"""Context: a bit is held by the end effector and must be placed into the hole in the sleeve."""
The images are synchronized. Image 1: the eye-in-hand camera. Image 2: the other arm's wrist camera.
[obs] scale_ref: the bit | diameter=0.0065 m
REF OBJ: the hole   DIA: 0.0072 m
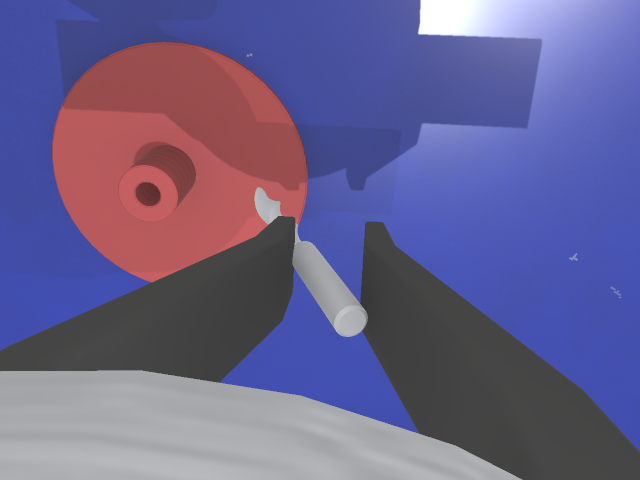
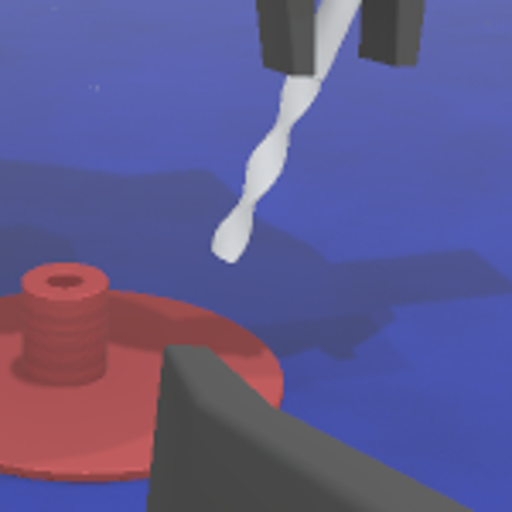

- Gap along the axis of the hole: 0.8 mm
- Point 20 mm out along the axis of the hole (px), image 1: [121, 222]
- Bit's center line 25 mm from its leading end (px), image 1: [286, 231]
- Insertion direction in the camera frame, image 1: [0.08, -0.41, 0.91]
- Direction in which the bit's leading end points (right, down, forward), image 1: [-0.31, -0.38, 0.87]
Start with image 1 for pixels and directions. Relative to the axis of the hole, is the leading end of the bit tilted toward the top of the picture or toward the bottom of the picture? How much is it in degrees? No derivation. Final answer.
Down, 1 degree
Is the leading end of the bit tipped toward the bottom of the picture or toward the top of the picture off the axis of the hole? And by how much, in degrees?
Down, 1 degree
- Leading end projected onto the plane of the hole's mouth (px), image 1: [262, 196]
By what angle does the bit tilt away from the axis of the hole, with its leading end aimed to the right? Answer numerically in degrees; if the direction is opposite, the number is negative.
-23
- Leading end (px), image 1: [261, 197]
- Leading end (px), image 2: [222, 256]
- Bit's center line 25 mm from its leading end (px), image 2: [276, 141]
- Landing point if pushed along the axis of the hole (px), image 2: [222, 260]
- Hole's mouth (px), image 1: [147, 194]
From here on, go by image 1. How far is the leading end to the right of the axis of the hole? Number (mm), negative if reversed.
32.4
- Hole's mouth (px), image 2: [64, 279]
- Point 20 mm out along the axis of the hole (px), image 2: [65, 184]
